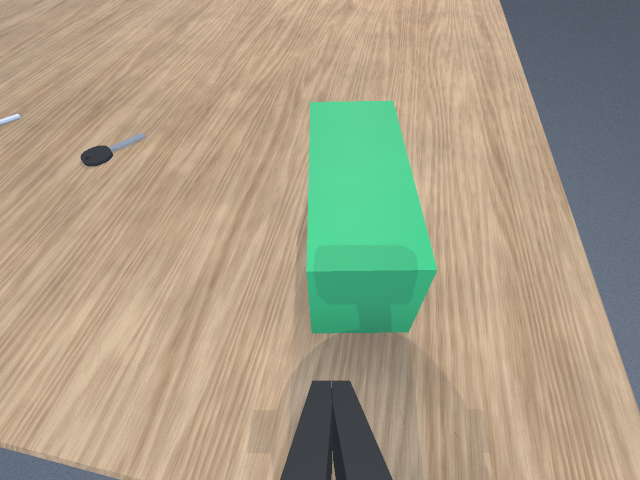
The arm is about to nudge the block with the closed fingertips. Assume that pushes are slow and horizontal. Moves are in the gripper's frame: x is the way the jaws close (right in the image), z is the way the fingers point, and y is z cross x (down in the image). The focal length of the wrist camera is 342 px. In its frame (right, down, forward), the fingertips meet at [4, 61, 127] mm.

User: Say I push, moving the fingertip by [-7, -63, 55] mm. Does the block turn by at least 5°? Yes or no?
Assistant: Yes
